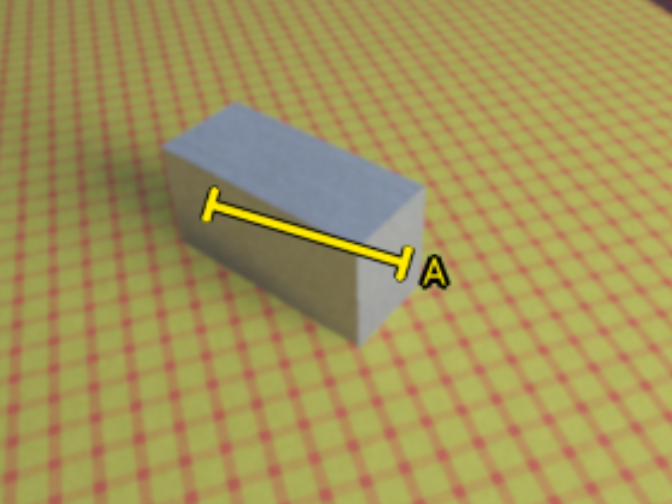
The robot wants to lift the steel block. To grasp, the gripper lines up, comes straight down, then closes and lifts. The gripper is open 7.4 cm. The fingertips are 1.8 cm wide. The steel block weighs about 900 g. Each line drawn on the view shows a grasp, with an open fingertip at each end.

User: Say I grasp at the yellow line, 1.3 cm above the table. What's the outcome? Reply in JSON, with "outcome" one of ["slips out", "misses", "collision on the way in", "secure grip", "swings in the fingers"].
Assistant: {"outcome": "collision on the way in"}
